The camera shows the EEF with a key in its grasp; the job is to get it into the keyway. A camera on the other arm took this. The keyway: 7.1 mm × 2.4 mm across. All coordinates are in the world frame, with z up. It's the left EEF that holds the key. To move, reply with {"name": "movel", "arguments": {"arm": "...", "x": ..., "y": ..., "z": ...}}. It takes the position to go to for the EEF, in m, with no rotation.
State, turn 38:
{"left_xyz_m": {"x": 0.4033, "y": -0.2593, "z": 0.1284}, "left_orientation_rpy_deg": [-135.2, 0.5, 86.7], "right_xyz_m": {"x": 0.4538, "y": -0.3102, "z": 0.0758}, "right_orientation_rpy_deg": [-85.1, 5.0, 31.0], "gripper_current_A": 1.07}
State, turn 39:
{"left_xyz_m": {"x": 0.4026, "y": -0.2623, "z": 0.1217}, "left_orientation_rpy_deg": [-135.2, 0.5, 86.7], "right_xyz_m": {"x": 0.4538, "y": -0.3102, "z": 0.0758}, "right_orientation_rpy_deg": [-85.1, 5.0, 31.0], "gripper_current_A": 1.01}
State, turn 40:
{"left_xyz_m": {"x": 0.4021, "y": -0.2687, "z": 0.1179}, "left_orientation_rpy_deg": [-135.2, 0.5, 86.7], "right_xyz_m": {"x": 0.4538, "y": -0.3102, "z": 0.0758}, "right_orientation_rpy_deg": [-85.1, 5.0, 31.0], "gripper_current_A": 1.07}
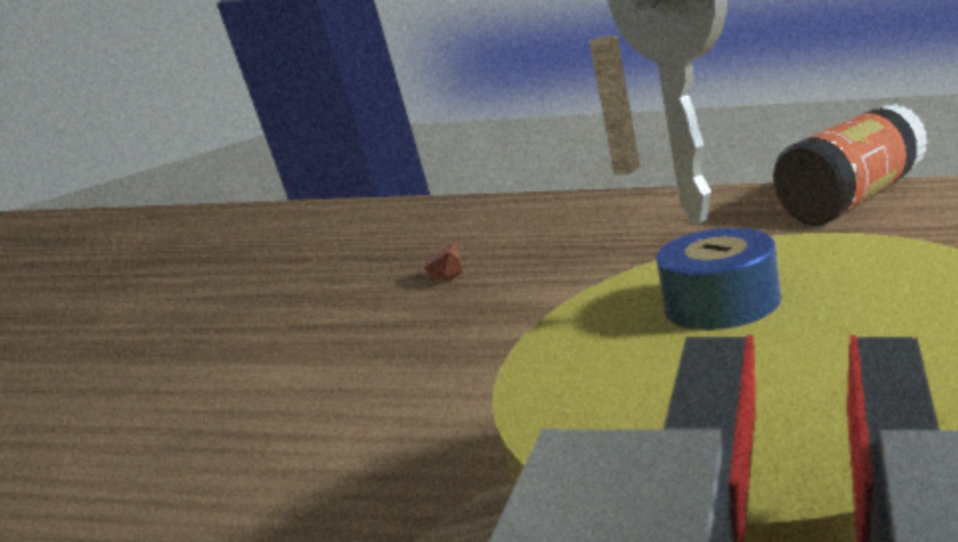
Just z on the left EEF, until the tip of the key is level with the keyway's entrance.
{"name": "movel", "arguments": {"arm": "left", "x": 0.4021, "y": -0.2687, "z": 0.1106}}
